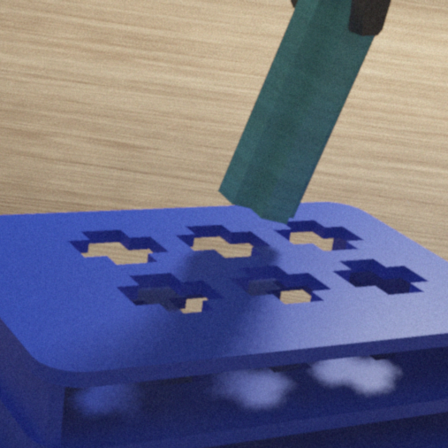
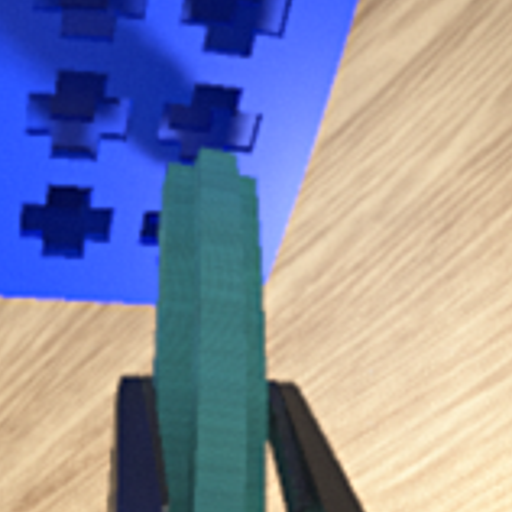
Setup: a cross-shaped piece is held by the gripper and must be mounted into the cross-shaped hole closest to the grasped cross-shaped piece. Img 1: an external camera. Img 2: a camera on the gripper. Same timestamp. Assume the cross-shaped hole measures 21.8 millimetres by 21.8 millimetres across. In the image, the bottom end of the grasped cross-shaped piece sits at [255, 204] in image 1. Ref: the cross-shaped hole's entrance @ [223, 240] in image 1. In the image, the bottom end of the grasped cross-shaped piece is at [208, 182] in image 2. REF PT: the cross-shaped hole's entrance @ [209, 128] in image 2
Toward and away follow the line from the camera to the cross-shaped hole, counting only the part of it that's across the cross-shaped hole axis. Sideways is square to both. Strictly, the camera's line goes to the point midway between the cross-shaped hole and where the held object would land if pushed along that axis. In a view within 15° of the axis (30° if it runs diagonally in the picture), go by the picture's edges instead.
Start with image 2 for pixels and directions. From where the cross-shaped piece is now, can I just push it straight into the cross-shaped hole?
No. Tilt the cross-shaped piece's rear end 11 degrees right and 10 degrees towards the camera, pivoting on its tip. Move the cross-shaped piece 3.8 mm right and 6.9 mm towards the camera. Then guide it straight in.
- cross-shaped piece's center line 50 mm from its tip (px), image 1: [338, 15]
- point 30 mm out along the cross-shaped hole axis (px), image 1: [239, 123]
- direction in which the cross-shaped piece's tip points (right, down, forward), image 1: [-0.39, 0.85, 0.35]
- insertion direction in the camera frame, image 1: [-0.14, 0.91, 0.40]
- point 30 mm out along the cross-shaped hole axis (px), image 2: [237, 211]
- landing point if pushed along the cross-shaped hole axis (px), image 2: [201, 158]
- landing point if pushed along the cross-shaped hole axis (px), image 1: [250, 239]
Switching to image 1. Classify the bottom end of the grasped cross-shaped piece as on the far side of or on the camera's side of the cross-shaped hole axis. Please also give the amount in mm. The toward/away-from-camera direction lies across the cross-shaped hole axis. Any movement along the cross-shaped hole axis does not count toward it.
far side, 3.9 mm
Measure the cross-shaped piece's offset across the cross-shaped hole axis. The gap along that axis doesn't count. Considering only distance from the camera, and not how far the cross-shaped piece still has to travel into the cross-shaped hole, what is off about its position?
It is too far from the camera
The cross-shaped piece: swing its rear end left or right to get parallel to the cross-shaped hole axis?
left
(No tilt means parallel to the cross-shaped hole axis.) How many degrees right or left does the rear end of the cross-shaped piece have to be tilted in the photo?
15° left.
